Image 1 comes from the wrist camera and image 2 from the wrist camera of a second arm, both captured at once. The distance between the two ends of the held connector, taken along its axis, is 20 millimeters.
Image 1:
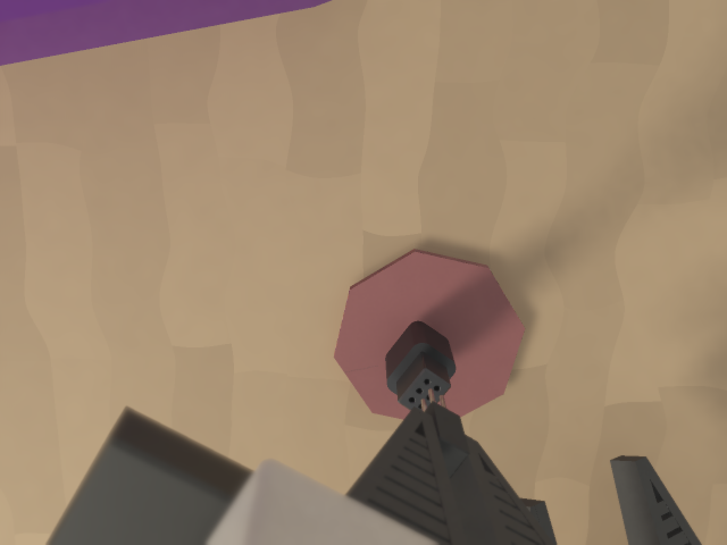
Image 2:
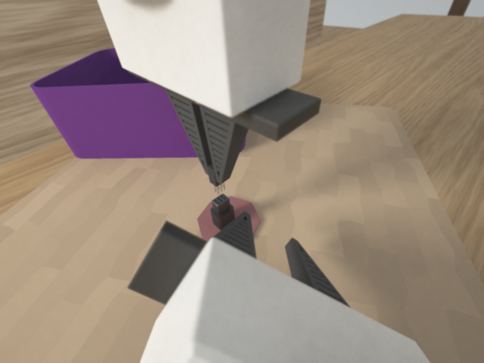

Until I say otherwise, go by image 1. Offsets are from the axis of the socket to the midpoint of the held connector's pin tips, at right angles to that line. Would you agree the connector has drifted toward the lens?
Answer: Yes
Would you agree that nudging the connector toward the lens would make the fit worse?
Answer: Yes
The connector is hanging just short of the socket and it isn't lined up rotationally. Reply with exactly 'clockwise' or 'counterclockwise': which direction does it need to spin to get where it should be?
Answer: clockwise
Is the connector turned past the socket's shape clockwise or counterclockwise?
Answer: counterclockwise
